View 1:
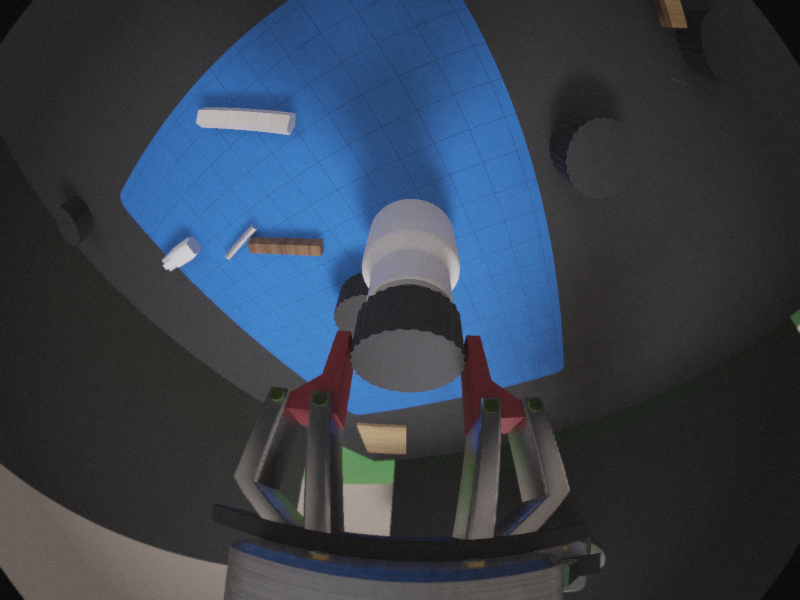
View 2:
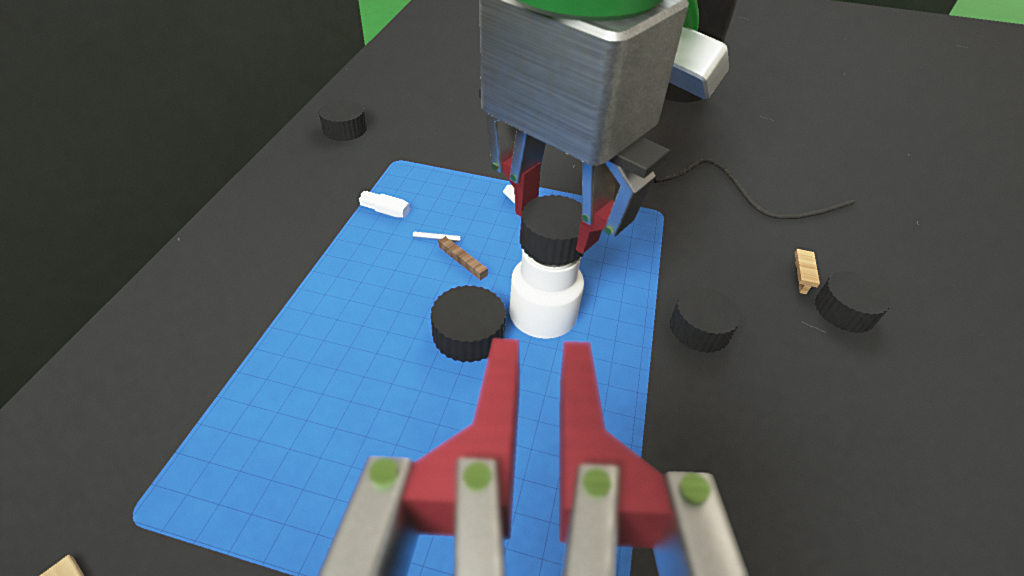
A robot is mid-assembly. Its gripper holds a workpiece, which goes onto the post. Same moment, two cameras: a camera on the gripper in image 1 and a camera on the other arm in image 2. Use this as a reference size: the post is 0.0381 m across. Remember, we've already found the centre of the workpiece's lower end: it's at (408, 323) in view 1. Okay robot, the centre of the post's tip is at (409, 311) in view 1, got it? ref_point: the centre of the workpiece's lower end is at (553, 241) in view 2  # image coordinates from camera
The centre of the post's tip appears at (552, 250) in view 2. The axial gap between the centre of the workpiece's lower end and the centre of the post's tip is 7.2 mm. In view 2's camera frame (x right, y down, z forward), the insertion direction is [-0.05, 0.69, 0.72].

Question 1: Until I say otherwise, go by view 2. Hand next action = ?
It's lined up and straight, so slide it straight on.
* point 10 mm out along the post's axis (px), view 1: (408, 328)
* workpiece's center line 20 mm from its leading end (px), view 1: (407, 364)
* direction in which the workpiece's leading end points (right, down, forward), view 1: [0.06, -0.71, 0.70]
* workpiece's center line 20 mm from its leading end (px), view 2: (556, 217)
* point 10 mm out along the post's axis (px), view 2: (553, 238)
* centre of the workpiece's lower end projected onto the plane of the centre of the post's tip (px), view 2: (552, 250)
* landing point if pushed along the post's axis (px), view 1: (409, 311)
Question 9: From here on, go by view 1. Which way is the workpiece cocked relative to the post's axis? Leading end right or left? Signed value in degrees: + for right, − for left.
0
